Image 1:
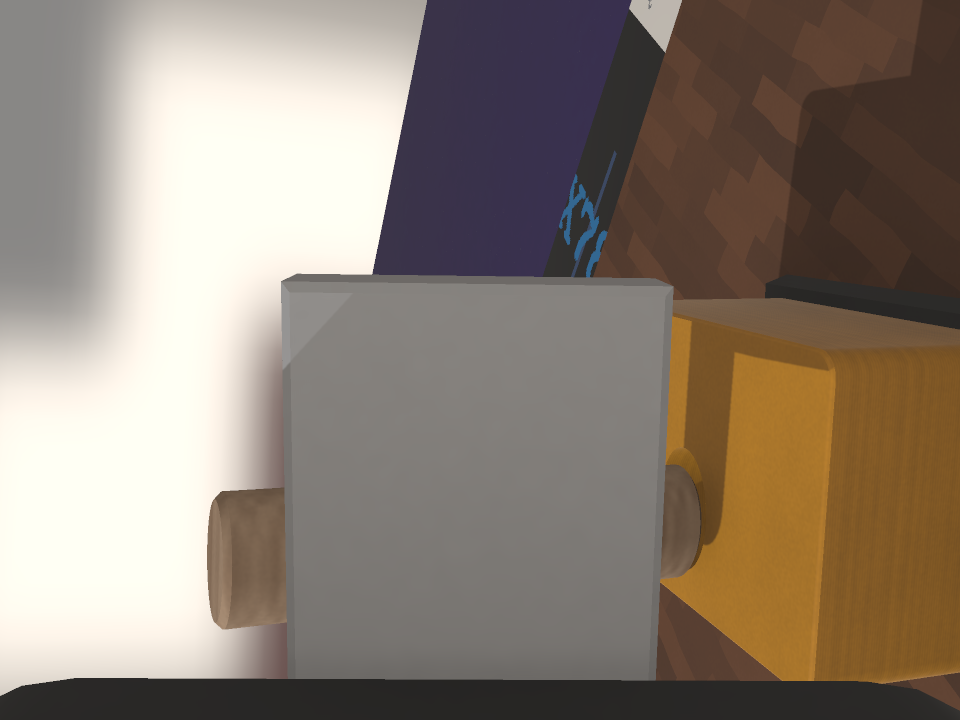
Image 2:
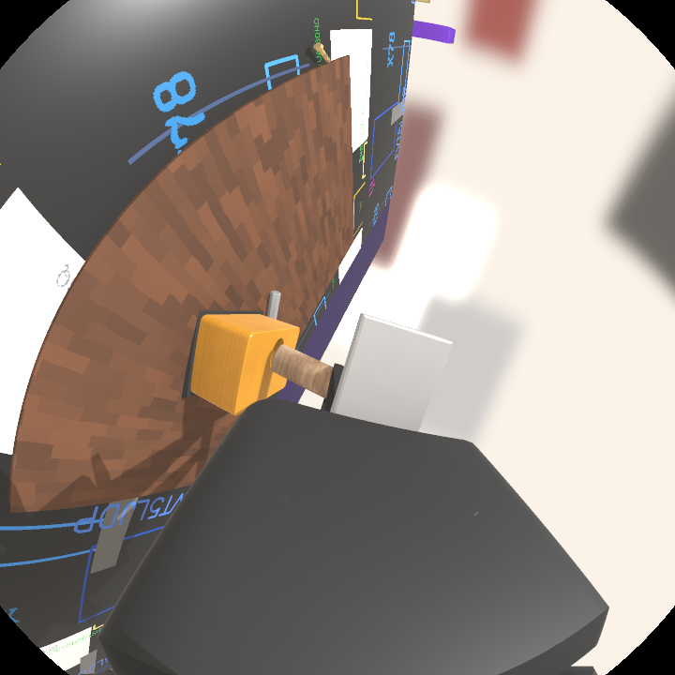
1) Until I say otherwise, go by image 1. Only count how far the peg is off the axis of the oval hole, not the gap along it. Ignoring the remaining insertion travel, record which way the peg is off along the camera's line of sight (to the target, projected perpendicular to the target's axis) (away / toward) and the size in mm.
Toward, 7.4 mm

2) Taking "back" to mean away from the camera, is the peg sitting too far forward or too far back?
too far forward

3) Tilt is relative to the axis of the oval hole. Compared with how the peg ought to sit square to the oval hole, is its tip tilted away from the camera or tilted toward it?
Away from the camera

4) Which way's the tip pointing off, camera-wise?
Away from the camera.

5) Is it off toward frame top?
No

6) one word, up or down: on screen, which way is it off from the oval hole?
down
